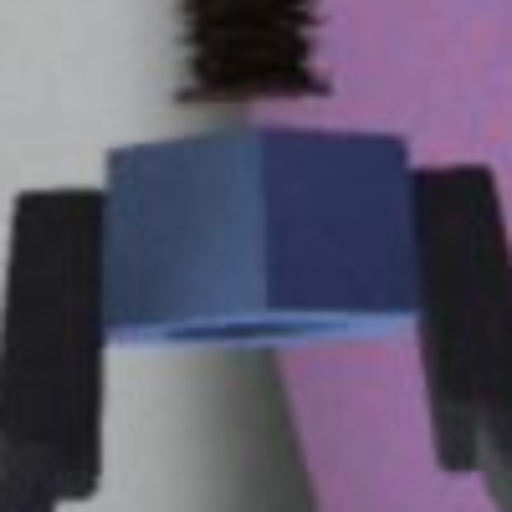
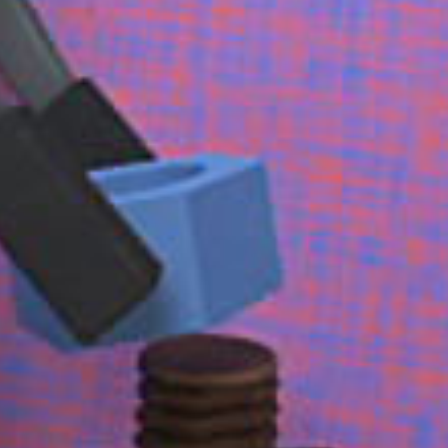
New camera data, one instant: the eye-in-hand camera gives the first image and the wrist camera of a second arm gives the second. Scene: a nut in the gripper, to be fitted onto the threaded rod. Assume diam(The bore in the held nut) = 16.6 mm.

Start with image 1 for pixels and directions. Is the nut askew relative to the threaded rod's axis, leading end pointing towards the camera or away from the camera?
Away
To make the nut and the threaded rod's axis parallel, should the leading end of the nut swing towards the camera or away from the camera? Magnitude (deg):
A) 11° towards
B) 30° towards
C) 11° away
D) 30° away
A
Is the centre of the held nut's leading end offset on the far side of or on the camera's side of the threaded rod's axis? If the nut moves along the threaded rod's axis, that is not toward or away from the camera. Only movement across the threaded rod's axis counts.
Camera's side
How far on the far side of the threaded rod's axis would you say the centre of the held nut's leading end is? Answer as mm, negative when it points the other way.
-6.6
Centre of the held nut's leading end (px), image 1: (255, 157)
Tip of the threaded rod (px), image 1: (252, 101)
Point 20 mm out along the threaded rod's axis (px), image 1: (261, 342)
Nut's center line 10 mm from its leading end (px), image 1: (259, 282)
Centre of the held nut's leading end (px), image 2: (150, 307)
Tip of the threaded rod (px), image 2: (209, 353)
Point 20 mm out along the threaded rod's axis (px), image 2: (215, 165)
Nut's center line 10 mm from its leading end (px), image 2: (136, 214)
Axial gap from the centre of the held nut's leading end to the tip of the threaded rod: 4.6 mm
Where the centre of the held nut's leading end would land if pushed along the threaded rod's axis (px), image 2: (148, 350)
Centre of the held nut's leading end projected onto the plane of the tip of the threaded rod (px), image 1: (253, 101)
